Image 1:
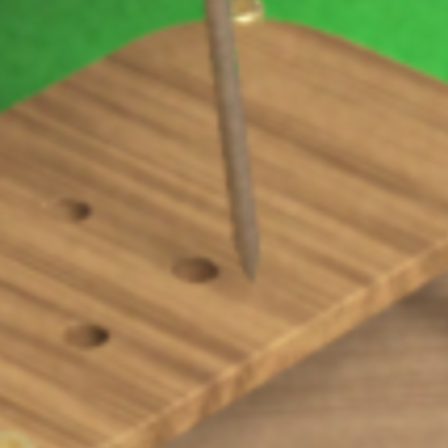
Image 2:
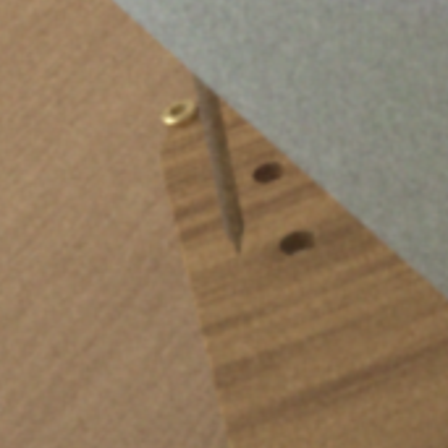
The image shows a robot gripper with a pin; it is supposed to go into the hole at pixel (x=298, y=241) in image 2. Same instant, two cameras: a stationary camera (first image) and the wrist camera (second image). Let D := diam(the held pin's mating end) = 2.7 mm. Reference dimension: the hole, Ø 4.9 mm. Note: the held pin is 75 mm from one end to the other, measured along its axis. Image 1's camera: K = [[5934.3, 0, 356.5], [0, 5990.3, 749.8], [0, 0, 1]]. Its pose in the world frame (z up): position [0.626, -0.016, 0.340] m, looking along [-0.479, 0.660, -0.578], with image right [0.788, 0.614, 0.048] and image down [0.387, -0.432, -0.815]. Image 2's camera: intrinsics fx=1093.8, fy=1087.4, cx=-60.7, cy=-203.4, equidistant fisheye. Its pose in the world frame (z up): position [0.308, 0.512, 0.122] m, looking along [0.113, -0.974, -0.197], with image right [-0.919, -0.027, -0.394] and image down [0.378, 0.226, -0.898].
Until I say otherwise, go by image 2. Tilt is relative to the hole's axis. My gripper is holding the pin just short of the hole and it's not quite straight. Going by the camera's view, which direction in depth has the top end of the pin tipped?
Away from the camera

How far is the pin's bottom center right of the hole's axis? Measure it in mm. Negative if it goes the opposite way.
-7.8

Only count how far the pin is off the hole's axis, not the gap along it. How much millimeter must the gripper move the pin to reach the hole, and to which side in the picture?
7.8 mm to the right

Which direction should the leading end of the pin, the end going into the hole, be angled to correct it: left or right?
right

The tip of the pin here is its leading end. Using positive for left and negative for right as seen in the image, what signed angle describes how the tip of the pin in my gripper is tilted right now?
8°
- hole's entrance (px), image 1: [195, 269]
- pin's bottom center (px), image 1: [252, 283]
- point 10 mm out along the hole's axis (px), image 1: [198, 184]
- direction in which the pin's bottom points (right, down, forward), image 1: [0.10, 0.83, 0.55]
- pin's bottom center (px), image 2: [238, 252]
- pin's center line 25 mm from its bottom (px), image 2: [206, 89]
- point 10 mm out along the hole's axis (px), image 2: [279, 186]
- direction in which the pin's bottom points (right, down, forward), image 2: [0.26, 0.95, 0.14]
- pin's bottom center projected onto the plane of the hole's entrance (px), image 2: [242, 261]
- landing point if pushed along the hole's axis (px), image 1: [251, 297]
